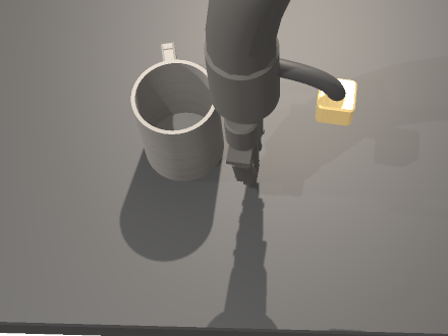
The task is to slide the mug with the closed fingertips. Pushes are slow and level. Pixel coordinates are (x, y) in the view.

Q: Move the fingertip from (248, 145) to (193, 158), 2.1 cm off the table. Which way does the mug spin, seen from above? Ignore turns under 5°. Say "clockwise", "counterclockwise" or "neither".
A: clockwise
